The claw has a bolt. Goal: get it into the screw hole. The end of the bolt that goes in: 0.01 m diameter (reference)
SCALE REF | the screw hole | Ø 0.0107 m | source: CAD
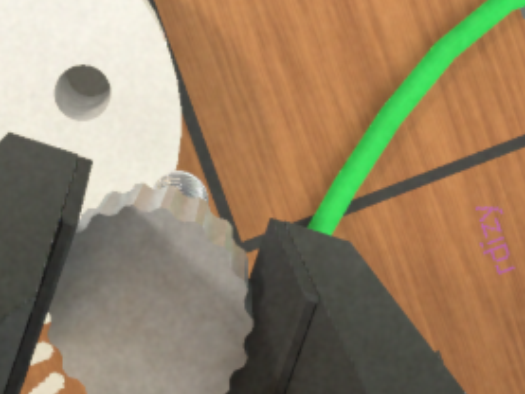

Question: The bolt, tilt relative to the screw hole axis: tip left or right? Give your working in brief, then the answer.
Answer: Tip at [180, 198]
30 mm back along its center line: [148, 300]
If it were straight, that would be at [198, 313]
The difference has a component of 50.0 px left
At about 8.54 px/mm, that's 50.0 / 8.54 = 5.9 mm
Its tail end leans asin(5.9 / 30) = 11° that way, so its tip points right
=> Right
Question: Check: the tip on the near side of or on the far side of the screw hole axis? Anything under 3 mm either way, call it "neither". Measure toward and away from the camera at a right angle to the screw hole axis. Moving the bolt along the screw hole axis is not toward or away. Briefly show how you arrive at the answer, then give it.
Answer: Tip at [180, 198], screw hole at [82, 93]
Gap along the axis ≈ 11.0 mm
Pushed straight in, it lands at [176, 172]
Its miss has a component of 74.8 px to the far side
Scale that way ≈ 5.25 px/mm
Offset = 74.8 / 5.25 = 14.2 mm
=> Far side
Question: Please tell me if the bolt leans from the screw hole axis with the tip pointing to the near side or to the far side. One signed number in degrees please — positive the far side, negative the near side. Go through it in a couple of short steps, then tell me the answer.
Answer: If it were straight, the bolt would be seen about 25° from end-on
It's seen about 23° from end-on
Its tail end leans 25 - 23 = 2° to the near side, so its tip points to the far side
=> 2
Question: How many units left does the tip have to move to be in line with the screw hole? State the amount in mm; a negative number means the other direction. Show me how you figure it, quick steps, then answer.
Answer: Tip at [180, 198], screw hole at [82, 93]
Gap along the axis ≈ 11.0 mm
Pushed straight in, it lands at [176, 172]
Its miss has a component of 98.7 px right
Scale that way ≈ 5.28 px/mm
Offset = 98.7 / 5.28 = 18.7 mm
=> 18.7
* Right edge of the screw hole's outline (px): [111, 94]
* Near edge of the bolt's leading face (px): [182, 170]
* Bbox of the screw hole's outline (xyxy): [54, 64, 111, 121]
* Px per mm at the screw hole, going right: 5.3
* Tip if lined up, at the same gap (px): [75, 109]
